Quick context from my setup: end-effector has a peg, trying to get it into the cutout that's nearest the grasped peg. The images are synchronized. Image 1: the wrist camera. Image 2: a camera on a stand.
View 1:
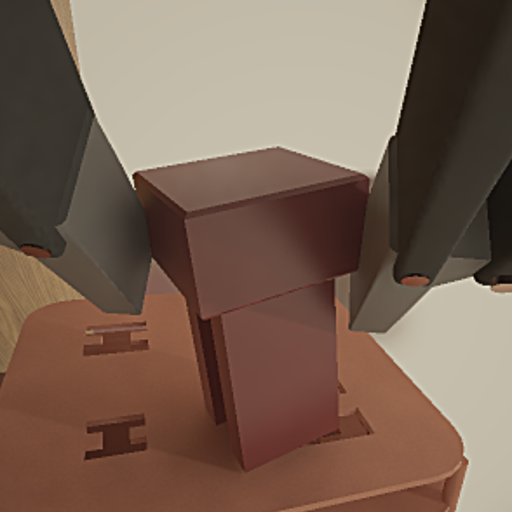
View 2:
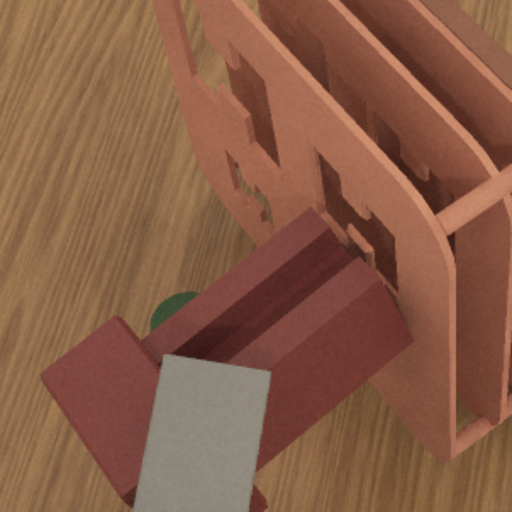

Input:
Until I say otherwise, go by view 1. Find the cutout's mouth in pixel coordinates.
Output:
(303, 407)

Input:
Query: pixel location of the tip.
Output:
(270, 418)

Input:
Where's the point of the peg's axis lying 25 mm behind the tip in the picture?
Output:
(262, 348)

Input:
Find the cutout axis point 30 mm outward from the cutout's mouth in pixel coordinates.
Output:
(311, 323)

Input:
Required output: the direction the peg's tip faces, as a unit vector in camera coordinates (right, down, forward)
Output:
[0.06, 0.89, 0.45]

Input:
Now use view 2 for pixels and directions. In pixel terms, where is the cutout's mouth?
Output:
(353, 224)

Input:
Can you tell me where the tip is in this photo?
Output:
(362, 274)

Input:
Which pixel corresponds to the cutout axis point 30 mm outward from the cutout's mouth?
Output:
(249, 294)

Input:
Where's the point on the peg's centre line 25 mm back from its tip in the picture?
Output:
(282, 339)

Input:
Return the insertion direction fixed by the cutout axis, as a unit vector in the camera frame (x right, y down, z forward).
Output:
[0.79, -0.51, 0.34]

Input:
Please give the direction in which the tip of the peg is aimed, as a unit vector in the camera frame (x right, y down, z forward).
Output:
[0.77, -0.61, 0.22]

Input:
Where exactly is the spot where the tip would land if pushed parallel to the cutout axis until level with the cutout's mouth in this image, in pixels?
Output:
(371, 268)

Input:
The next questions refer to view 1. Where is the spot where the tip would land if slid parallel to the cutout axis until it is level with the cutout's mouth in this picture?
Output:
(269, 425)

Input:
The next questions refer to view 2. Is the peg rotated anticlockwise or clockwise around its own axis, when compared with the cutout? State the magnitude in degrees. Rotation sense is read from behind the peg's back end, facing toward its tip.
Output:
anticlockwise, 11 deg

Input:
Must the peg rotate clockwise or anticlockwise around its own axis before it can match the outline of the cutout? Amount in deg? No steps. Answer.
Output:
clockwise, 11 deg

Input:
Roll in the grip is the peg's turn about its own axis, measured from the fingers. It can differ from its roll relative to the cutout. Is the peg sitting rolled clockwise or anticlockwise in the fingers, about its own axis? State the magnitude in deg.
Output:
anticlockwise, 31 deg

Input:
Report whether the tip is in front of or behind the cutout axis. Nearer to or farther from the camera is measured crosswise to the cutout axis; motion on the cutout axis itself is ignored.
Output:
behind

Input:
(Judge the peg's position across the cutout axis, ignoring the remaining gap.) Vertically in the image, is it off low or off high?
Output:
Low

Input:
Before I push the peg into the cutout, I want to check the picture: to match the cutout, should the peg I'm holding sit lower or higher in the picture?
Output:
higher

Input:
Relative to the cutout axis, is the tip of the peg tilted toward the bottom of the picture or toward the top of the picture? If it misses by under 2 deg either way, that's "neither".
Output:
up

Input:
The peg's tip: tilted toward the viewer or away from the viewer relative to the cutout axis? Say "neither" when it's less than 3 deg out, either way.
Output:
toward

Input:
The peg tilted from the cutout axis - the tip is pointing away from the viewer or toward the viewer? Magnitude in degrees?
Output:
toward, 7 deg
